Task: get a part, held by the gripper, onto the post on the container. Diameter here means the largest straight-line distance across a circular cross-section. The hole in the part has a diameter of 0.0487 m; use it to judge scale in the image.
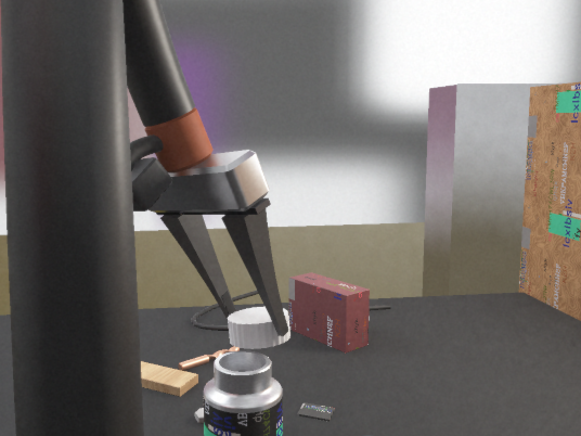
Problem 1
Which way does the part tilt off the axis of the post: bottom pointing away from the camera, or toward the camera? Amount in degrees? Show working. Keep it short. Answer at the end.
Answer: If it were straight, the part would be seen about 69° from end-on
It's seen about 72° from end-on
Its top leans 72 - 69 = 3° away from the camera, so its bottom points toward the camera
So: toward, 3 degrees
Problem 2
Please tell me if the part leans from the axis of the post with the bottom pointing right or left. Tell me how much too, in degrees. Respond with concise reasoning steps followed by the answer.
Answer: Bottom at (260, 338)
20 mm back along its center line: (257, 316)
If it were straight, that would be at (260, 316)
The difference has a component of 2.2 px left
At about 1.14 px/mm, that's 2.2 / 1.14 = 1.9 mm
Its top leans asin(1.9 / 20) = 5° that way, so its bottom points right
So: right, 5 degrees
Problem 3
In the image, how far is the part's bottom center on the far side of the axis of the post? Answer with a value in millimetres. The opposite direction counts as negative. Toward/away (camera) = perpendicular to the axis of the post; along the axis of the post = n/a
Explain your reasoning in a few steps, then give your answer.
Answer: Bottom at (260, 338), post at (242, 361)
Gap along the axis ≈ 6.0 mm
Pushed straight on, it lands at (260, 345)
Its miss has a component of 16.4 px away from the camera
Scale that way ≈ 0.47 px/mm
Offset = 16.4 / 0.47 = 34.9 mm
So: 34.9
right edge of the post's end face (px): (270, 361)
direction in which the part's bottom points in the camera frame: [0.10, 0.99, 0.07]
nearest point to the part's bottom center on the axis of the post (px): (242, 354)
